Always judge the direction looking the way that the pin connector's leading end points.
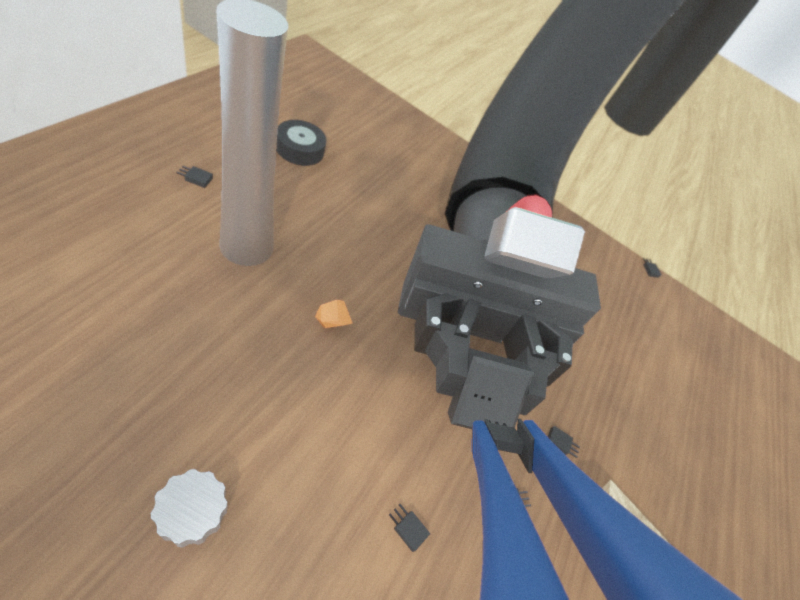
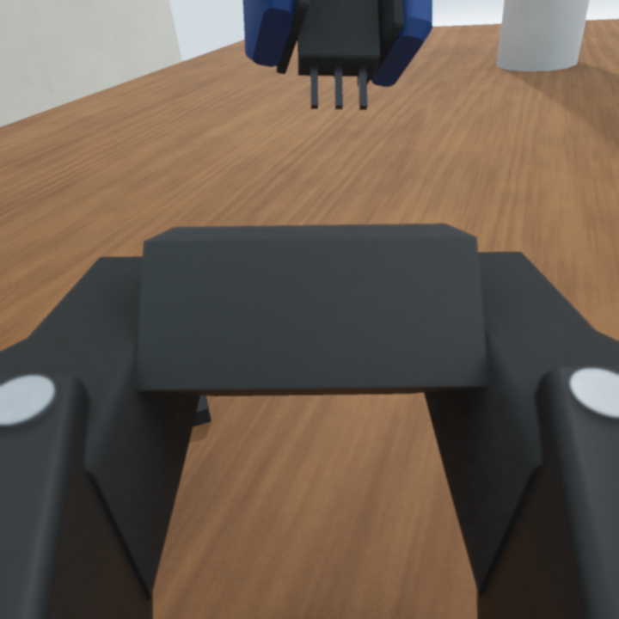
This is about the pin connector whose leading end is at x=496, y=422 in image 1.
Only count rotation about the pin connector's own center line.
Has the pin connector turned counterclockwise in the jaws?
no
